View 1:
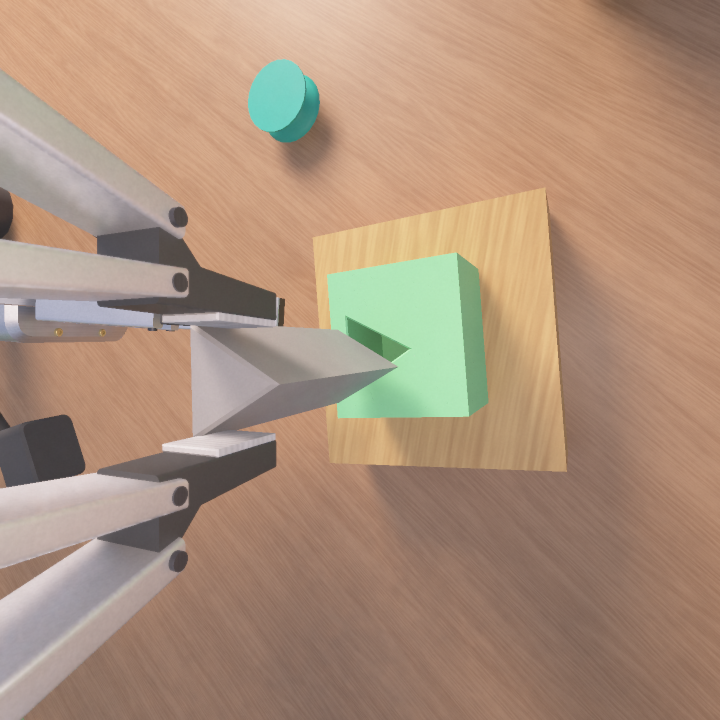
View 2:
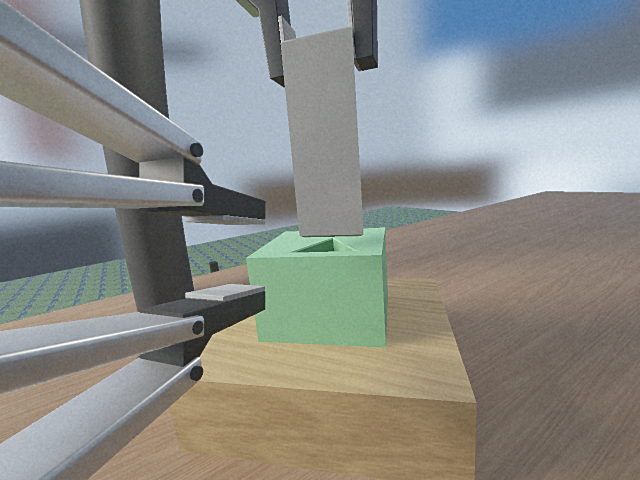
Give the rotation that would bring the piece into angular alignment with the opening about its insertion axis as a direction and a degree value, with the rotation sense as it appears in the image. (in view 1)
anticlockwise 4 deg
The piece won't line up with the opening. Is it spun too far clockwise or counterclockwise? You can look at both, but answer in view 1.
It's spun 4° too far clockwise.
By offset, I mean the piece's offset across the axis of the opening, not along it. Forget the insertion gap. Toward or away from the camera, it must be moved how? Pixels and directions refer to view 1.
Toward the camera
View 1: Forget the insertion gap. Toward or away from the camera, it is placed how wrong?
Too far away from the camera
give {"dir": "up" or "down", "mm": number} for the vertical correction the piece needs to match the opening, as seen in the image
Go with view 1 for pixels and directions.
{"dir": "up", "mm": 6.9}
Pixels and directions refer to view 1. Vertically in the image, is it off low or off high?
Low
